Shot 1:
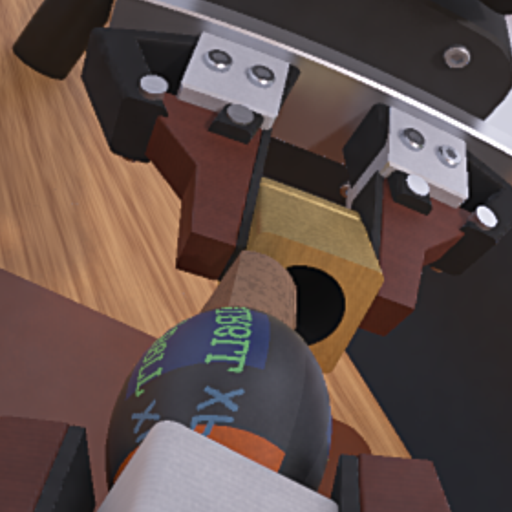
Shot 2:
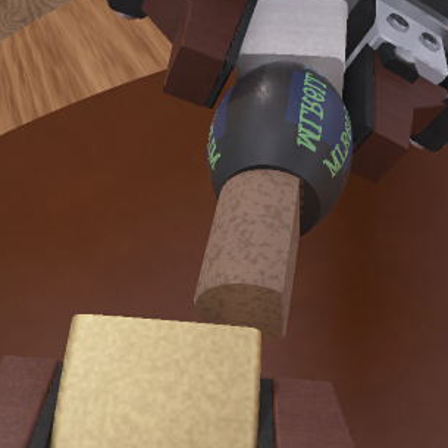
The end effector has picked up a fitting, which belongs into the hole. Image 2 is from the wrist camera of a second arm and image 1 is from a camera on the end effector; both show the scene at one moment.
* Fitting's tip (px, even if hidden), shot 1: (245, 294)
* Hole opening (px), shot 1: (297, 307)
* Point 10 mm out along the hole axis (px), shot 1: (303, 345)
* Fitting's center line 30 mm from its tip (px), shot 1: (217, 437)
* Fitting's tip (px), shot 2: (250, 314)
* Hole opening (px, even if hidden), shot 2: (168, 359)
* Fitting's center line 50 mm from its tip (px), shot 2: (294, 75)
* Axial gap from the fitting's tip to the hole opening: 5.7 mm
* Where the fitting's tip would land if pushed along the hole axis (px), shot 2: (248, 357)
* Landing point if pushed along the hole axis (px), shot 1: (245, 275)

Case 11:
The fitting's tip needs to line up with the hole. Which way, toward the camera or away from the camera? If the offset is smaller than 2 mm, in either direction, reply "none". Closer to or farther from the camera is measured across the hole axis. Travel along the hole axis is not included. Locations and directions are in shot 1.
Away

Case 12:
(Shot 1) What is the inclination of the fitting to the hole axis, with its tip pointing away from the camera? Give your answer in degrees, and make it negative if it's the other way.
2.5

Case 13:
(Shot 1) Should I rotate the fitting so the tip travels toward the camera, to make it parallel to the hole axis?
Yes

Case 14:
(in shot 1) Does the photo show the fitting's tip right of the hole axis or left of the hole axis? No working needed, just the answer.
Left

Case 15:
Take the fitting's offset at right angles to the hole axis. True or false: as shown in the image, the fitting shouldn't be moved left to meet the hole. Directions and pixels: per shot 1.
True

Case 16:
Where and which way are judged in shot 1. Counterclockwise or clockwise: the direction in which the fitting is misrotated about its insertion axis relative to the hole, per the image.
clockwise

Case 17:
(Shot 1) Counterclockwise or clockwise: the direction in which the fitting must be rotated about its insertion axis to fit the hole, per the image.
counterclockwise

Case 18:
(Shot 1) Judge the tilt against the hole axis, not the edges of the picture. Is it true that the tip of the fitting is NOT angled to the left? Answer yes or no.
yes

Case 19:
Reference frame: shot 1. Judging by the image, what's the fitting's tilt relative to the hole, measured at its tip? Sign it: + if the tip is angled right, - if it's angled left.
5.9°
